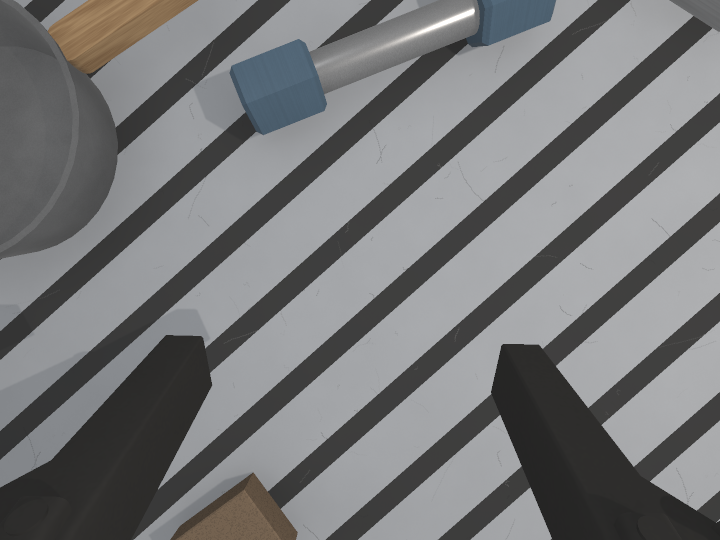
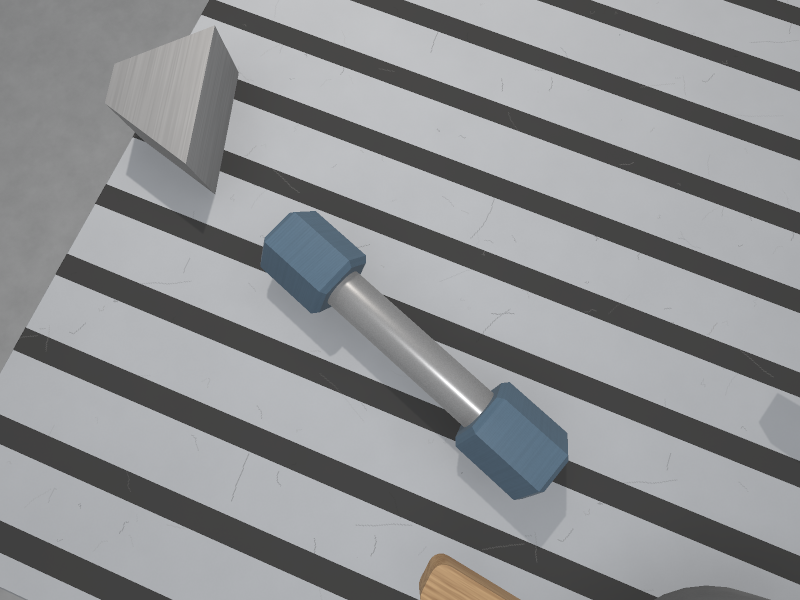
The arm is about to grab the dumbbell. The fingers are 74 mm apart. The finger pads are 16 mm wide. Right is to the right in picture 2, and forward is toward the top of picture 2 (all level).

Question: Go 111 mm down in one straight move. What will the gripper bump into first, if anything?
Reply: Nothing
